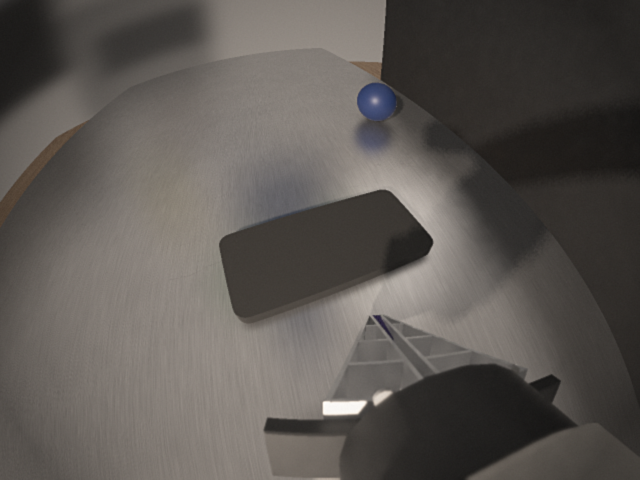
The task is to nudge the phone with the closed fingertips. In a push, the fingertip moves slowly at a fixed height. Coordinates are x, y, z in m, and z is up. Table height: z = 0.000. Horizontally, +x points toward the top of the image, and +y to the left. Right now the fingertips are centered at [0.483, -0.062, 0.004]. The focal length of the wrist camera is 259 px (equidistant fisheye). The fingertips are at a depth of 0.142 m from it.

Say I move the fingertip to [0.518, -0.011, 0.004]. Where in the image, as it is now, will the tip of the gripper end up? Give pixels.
[290, 272]

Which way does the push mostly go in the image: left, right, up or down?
left

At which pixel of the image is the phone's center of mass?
[327, 245]

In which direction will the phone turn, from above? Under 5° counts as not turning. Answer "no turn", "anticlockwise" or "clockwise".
clockwise
